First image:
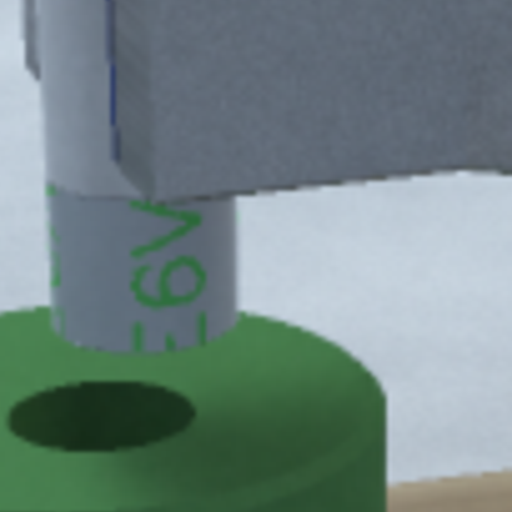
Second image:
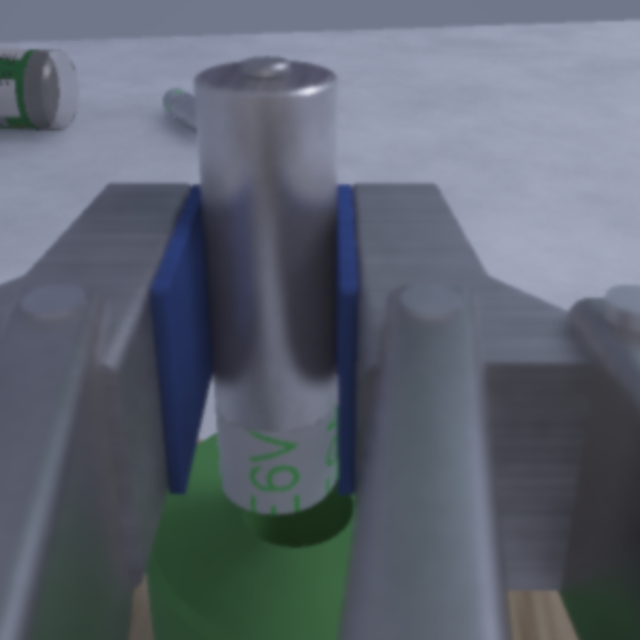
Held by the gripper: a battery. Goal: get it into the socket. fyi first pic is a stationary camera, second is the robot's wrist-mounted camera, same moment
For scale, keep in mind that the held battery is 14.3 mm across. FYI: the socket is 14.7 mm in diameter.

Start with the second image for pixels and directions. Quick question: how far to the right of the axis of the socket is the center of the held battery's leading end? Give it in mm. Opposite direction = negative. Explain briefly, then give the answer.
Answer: Leading end at (278, 475), socket at (297, 505)
Gap along the axis ≈ 7.7 mm
Pushed straight in, it lands at (279, 524)
Its miss has a component of 18.2 px to the left
Scale that way ≈ 7.78 px/mm
Offset = 18.2 / 7.78 = 2.3 mm
Final answer: -2.3
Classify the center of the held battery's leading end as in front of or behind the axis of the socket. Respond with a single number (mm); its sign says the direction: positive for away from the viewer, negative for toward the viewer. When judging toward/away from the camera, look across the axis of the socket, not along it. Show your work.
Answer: The second image: leading end at (278, 475), socket at (297, 505)
The first image: leading end at (145, 323), socket at (100, 415)
Let g be the gap along the axis, d the offset away from the second image's camera, and s the offset to the right in the second image
s ≈ -2.3 mm
In the second image it looks 3.6 mm out along the axis: 0.75 g + 0.67 d + 0.01 s = 3.6
In the first image it looks 3.8 mm across the axis (right is positive): -0.95 d - 0.31 s = 3.8
Solving: g = 7.7 mm, d = -3.2 mm
Final answer: -3.2
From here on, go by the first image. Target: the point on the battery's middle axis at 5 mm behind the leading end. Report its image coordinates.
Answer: (143, 259)
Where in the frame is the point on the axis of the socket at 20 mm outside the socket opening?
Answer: (89, 161)
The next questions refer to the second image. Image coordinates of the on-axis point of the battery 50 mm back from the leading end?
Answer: (265, 74)
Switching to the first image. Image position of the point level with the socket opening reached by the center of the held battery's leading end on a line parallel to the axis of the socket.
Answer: (149, 418)
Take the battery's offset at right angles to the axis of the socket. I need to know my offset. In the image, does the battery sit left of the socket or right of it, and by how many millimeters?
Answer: Right of it, 3.8 mm
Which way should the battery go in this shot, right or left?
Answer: It should go left.
